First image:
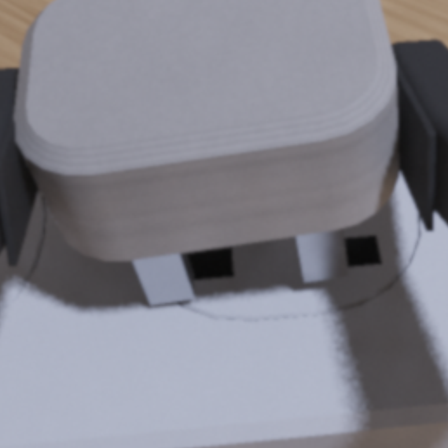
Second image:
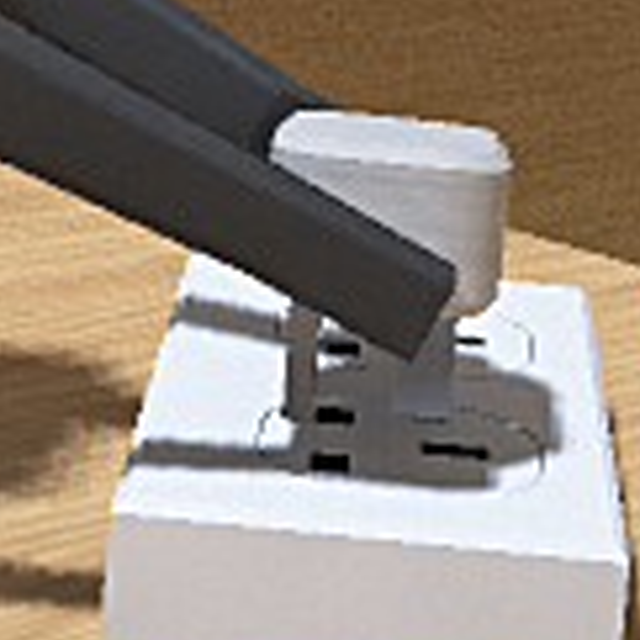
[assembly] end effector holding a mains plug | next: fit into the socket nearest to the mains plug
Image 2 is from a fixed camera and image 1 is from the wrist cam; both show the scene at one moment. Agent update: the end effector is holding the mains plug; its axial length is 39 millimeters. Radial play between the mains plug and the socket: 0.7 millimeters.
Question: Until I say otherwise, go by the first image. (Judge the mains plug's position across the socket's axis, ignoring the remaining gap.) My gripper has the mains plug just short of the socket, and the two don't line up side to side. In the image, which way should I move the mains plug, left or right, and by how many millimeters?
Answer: Right, 5 mm

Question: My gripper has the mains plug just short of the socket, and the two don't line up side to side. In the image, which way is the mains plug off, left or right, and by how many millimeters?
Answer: Left, 5 mm

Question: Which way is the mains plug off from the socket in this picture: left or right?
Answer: left

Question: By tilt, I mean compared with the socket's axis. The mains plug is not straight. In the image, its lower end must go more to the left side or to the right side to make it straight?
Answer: left

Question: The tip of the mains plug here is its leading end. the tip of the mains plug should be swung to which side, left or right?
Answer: left

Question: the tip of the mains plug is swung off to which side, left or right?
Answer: right

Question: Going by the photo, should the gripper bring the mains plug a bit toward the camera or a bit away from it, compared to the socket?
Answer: A bit away from the camera, 5 mm.

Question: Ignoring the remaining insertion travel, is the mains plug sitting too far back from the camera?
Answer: No.
